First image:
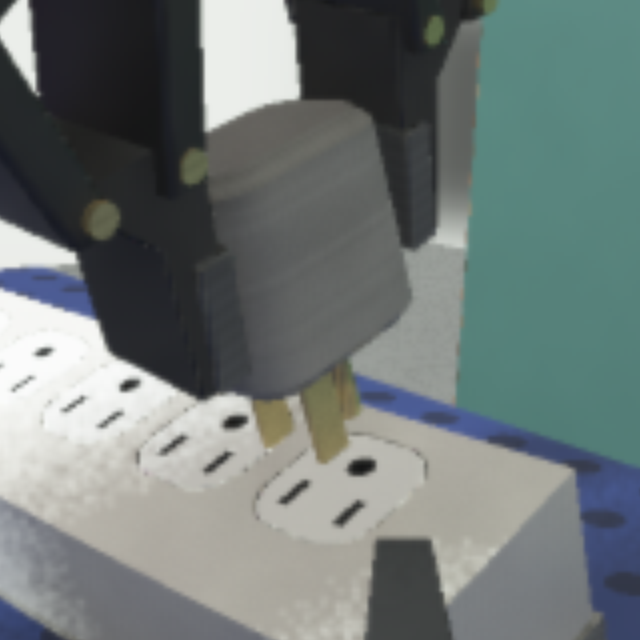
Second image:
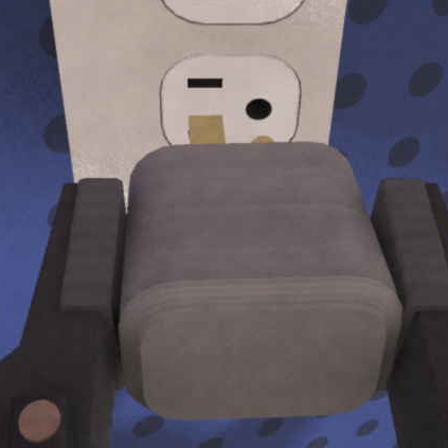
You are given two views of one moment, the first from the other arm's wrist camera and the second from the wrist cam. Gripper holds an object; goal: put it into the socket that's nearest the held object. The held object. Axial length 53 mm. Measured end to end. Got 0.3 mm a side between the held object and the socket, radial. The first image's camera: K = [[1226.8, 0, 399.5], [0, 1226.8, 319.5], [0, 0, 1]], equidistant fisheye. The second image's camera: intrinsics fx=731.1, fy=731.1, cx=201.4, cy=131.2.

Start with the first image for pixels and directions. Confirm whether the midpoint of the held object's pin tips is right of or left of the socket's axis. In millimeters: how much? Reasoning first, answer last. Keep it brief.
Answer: Leading end at [327, 431], socket at [340, 485]
Gap along the axis ≈ 11.7 mm
Pushed straight in, it lands at [341, 486]
Its miss has a component of 1.0 px right
Scale that way ≈ 5.78 px/mm
Offset = 1.0 / 5.78 = 0.2 mm
=> Right, 0.2 mm
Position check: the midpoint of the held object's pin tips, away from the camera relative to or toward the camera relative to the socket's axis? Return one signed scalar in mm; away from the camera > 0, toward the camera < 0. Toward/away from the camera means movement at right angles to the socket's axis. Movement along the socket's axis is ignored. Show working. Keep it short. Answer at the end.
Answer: The first image: leading end at [327, 431], socket at [340, 485]
The second image: leading end at [231, 145], socket at [230, 109]
Let g be the gap along the axis, d the offset away from the first image's camera, and s the offset to the right in the first image
s ≈ 0.2 mm
In the first image it looks 9.3 mm out along the axis: 0.8 g + 0.59 d = 9.3
In the second image it looks 6.9 mm out along the axis: 0.57 g - 0.59 d + 0.57 s = 6.9
Solving: g = 11.7 mm, d = -0.2 mm
=> -0.2
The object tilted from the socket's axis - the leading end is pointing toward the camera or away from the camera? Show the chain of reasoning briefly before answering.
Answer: Leading end at [327, 431]
50 mm back along its center line: [251, 152]
If it were straight, that would be at [256, 159]
The difference has a component of 9.0 px away from the camera
At about 2.33 px/mm, that's 9.0 / 2.33 = 3.9 mm
Its back end leans asin(3.9 / 50) = 4° that way, so its leading end points toward the camera
=> Toward
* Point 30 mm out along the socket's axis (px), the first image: [301, 339]
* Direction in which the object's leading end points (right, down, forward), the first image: [0.21, 0.88, 0.43]
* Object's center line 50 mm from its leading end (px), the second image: [260, 351]
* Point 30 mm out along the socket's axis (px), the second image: [235, 209]
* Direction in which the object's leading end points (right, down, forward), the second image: [-0.04, -0.54, 0.84]
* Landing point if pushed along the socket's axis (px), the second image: [230, 110]
